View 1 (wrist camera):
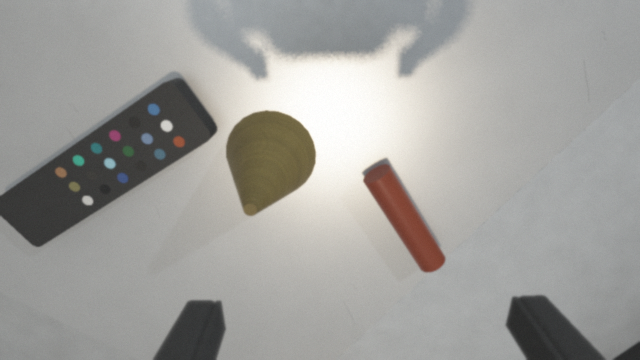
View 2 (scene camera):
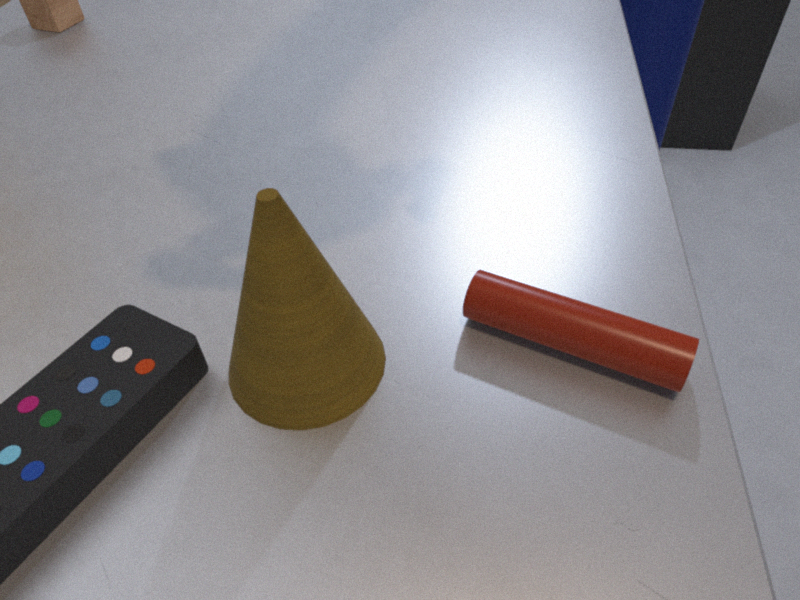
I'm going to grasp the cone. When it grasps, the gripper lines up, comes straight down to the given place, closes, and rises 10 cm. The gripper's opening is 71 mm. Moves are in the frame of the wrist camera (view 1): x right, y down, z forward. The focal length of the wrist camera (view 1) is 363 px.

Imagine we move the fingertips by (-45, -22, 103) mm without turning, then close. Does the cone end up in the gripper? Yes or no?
Yes

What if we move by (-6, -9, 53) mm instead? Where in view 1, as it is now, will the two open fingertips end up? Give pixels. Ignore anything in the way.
(244, 241) and (423, 238)

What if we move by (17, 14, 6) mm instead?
(294, 358) and (561, 354)
